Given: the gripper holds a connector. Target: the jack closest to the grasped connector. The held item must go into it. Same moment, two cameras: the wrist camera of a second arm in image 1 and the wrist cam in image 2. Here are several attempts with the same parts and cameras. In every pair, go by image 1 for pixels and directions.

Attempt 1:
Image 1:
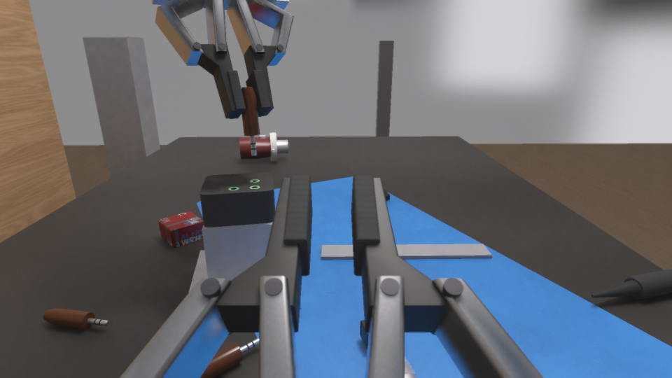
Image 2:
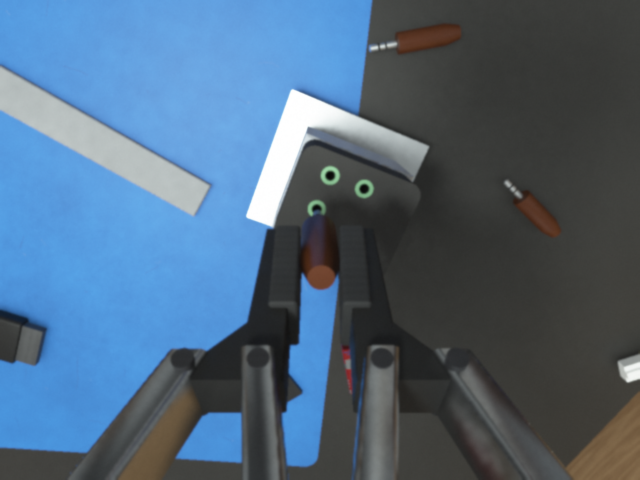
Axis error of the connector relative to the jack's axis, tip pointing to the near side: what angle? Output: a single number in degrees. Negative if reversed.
4.8
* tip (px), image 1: (254, 155)

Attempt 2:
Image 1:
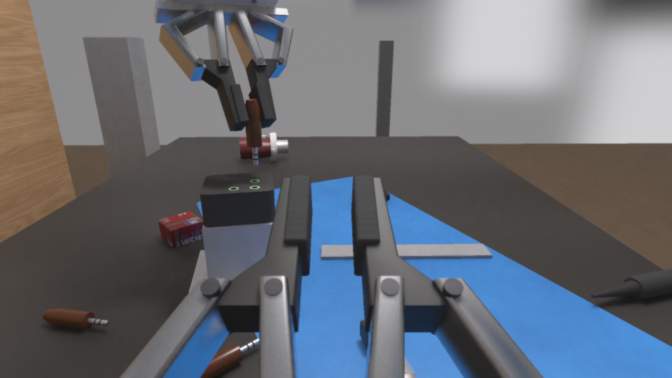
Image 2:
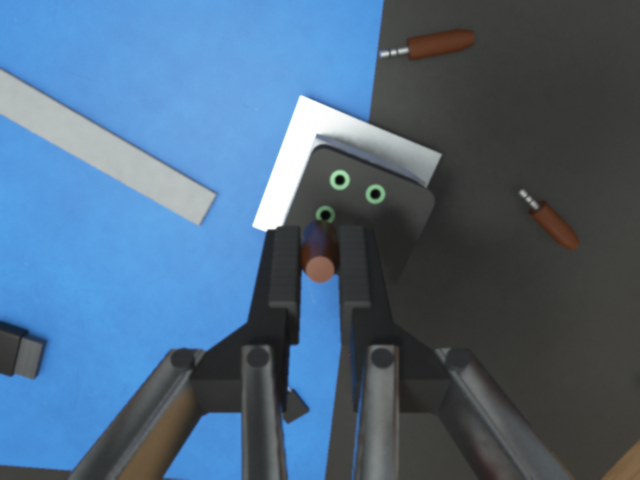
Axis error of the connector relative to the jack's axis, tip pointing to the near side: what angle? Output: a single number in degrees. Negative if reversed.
0.0
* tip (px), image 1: (256, 165)
